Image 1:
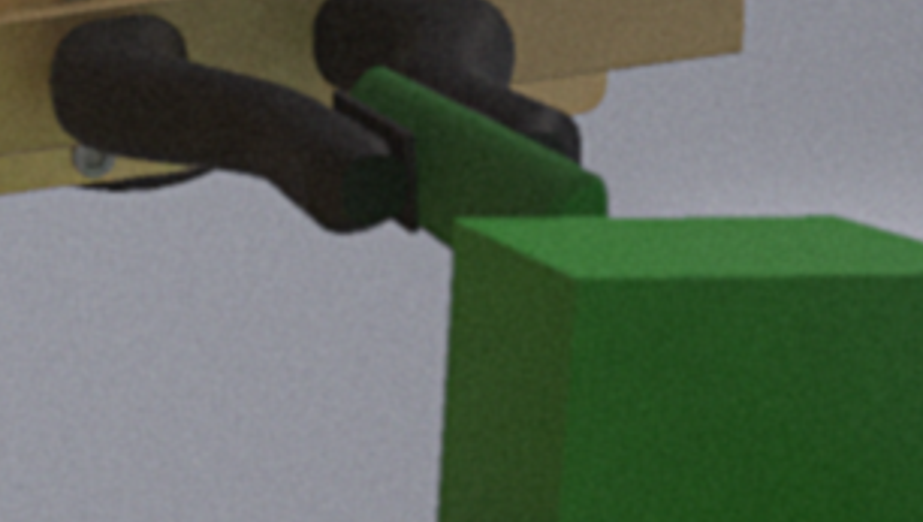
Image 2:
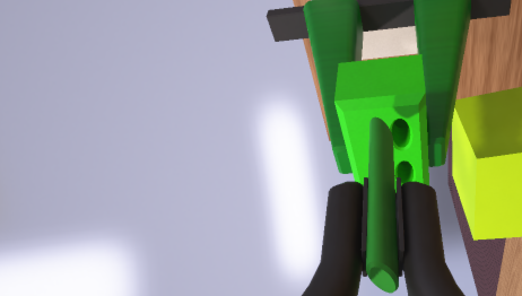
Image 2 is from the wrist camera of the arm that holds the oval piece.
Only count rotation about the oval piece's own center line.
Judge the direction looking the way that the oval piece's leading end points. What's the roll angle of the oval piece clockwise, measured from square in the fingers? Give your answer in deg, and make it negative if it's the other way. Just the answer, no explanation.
-22
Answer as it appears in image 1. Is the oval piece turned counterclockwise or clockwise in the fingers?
clockwise
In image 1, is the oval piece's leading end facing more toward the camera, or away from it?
toward
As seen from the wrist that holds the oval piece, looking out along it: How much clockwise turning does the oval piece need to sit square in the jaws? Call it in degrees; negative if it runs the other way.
22
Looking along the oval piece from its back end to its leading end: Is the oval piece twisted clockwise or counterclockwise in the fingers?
counterclockwise
